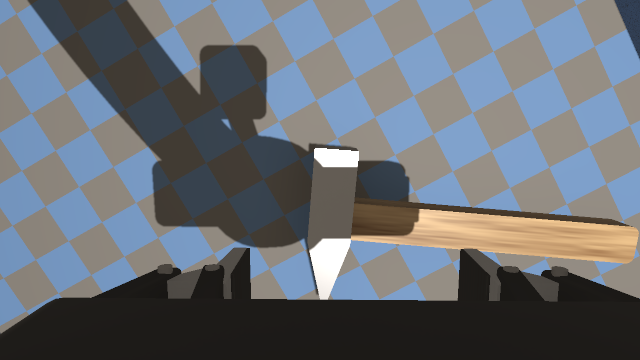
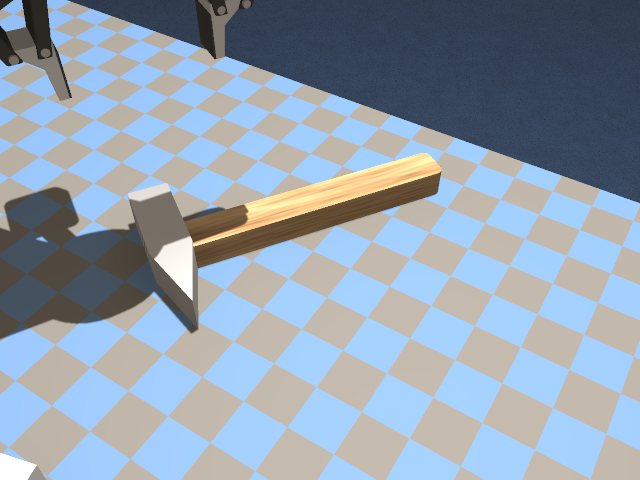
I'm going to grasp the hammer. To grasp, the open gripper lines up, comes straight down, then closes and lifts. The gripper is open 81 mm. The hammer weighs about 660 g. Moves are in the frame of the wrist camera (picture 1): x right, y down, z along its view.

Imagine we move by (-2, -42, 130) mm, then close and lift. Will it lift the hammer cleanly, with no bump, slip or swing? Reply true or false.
true

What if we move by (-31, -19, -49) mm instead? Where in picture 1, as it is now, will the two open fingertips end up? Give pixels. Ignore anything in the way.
(106, 244) and (407, 245)

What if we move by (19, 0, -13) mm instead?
(296, 282) and (524, 283)

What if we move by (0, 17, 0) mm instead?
(250, 317) and (458, 319)

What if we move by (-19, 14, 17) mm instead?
(214, 297) and (401, 298)

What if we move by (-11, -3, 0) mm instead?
(221, 266) and (429, 268)

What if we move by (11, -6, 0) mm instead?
(278, 258) and (486, 259)

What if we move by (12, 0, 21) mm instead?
(285, 263) and (469, 264)
